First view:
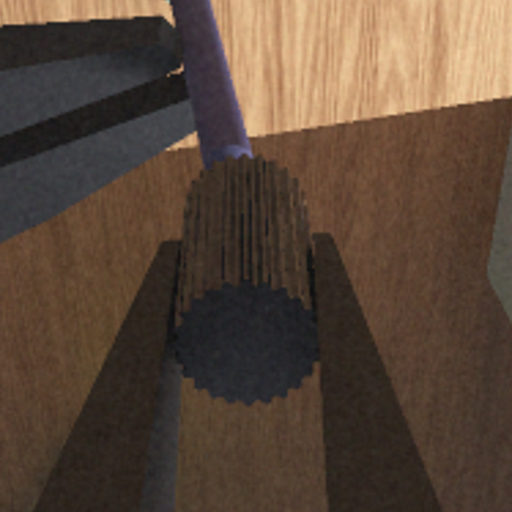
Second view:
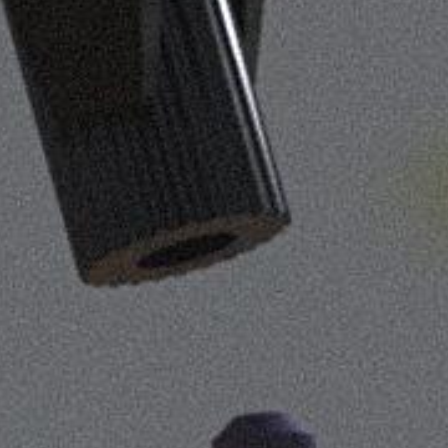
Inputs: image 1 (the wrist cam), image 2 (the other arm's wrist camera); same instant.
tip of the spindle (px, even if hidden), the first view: [231, 172]
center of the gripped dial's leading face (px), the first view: [245, 207]
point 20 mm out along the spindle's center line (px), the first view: [259, 290]
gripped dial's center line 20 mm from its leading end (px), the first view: [247, 321]
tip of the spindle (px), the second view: [262, 417]
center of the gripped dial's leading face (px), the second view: [186, 251]
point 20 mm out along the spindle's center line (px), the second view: [249, 121]
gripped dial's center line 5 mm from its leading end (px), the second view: [166, 180]
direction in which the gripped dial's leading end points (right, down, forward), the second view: [0.27, 0.96, -0.02]
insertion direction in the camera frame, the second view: [0.04, 0.99, -0.10]
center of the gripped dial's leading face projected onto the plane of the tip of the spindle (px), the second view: [193, 425]
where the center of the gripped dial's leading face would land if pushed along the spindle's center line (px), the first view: [229, 143]

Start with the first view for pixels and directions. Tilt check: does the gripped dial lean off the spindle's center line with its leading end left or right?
right

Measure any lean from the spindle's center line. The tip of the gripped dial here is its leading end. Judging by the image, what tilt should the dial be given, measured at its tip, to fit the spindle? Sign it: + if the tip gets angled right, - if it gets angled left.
-8°

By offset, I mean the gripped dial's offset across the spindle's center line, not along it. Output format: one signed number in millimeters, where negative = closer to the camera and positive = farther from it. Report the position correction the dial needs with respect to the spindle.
5.0

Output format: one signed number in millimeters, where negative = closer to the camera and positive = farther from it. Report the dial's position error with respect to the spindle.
-5.0

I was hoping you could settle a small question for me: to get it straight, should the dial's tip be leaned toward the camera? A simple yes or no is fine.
Yes

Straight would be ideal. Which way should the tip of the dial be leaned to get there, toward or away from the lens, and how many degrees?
Toward the lens, 12°
